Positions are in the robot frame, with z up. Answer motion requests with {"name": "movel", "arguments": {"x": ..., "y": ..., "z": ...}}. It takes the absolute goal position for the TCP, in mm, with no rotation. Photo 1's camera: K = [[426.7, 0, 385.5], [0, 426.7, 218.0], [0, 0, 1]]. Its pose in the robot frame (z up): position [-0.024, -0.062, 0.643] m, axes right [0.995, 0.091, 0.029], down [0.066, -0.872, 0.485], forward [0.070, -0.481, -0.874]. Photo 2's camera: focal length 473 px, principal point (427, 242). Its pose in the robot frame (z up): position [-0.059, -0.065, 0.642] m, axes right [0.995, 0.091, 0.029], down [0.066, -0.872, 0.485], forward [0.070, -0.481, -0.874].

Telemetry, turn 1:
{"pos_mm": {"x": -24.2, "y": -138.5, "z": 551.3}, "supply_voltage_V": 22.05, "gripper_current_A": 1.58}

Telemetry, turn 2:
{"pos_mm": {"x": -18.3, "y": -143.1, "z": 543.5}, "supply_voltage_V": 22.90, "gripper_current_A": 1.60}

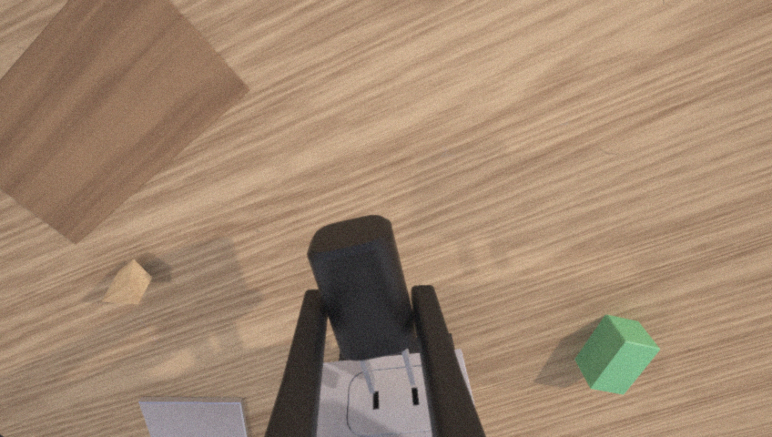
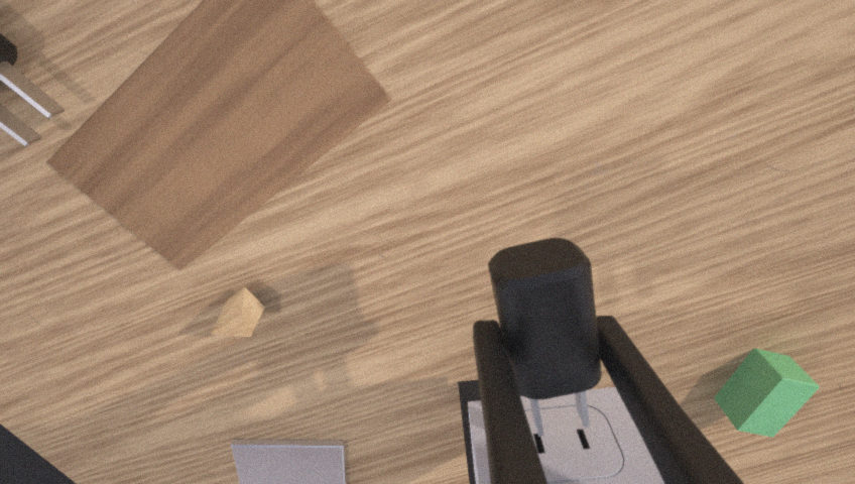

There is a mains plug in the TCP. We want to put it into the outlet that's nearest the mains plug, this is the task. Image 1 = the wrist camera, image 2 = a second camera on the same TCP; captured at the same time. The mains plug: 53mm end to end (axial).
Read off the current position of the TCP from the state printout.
{"x": -18.3, "y": -143.1, "z": 543.5}

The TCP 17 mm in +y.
{"name": "movel", "arguments": {"x": -18.3, "y": -126.1, "z": 543.5}}

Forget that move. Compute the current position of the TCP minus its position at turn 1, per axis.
{"x": 5.9, "y": -4.6, "z": -7.8}
